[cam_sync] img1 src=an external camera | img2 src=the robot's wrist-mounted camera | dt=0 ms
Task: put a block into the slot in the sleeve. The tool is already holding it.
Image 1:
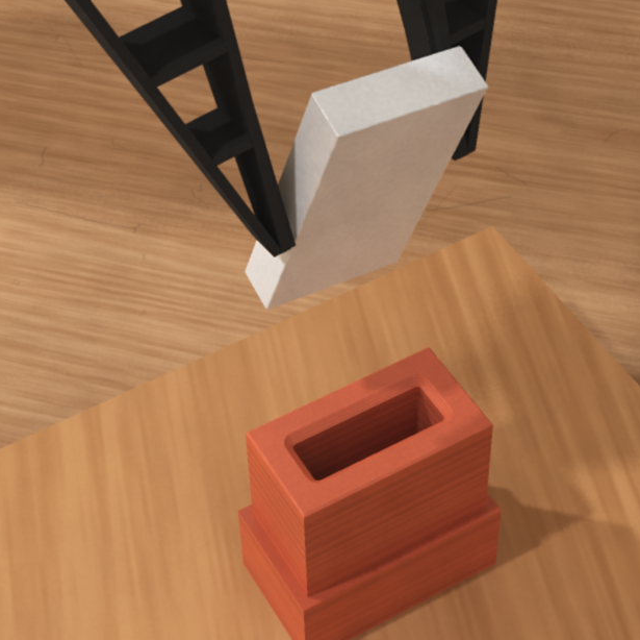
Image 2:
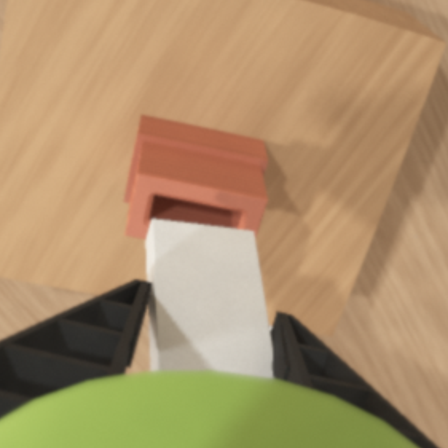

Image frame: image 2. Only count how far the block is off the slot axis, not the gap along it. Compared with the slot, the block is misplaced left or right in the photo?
Right

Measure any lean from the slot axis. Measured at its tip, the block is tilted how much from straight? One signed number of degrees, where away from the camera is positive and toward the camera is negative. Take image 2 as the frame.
-18°

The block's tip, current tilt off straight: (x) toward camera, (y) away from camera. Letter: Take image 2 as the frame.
x

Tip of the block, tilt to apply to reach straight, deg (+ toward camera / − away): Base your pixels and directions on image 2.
-18°

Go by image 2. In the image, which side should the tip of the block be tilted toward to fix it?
Right

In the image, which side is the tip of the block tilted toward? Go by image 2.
Left

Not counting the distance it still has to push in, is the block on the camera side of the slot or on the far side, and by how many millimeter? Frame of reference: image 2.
On the camera side, 11.8 mm.

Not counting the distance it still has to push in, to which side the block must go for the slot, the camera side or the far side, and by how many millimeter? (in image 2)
To the far side, 11.8 mm.

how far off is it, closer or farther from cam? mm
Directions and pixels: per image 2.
closer, 11.8 mm
